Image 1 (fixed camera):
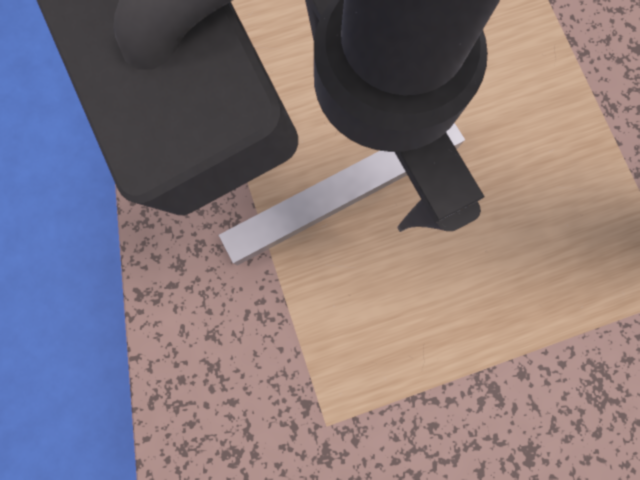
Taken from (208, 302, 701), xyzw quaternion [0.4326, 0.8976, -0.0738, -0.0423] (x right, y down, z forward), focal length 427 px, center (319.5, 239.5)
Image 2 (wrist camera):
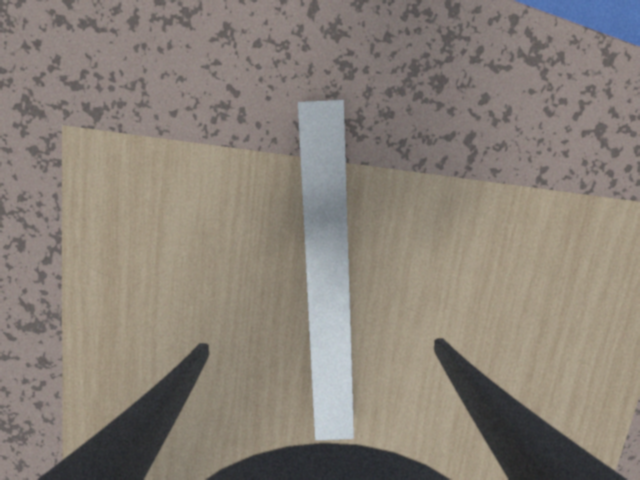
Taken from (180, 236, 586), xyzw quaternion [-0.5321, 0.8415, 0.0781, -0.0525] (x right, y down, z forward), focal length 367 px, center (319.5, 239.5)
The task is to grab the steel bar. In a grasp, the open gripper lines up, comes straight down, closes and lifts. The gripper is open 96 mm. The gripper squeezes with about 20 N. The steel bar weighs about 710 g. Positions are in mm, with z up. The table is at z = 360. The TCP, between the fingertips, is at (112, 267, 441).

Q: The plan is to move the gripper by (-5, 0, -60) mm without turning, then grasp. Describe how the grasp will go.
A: The fingers miss it, and close on air.

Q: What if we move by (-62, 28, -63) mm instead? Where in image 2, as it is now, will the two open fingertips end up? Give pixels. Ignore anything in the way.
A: (246, 401) and (398, 397)

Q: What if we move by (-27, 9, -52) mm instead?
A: (243, 351) and (408, 348)
